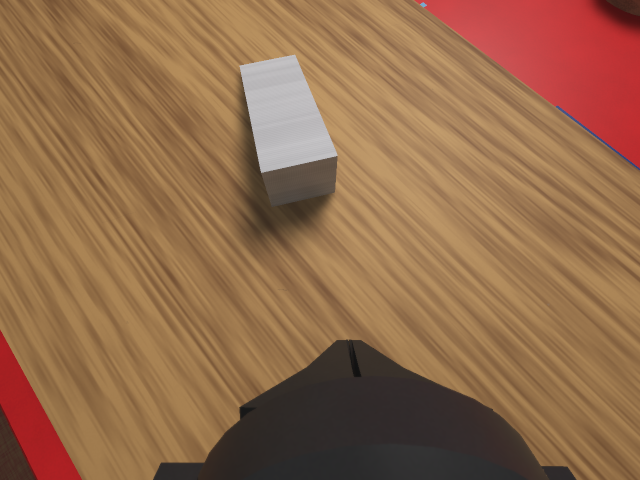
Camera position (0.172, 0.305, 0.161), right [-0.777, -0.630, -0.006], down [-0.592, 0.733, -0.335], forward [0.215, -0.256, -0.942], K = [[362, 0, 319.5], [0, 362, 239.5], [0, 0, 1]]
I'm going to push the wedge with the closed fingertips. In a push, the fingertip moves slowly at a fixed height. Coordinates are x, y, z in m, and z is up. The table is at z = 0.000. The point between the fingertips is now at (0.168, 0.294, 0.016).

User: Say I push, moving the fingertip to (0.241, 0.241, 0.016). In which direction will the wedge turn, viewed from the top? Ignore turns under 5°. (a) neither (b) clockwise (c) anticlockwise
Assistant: a

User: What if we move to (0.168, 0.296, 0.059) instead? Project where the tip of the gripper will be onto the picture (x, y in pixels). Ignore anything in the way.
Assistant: (354, 348)
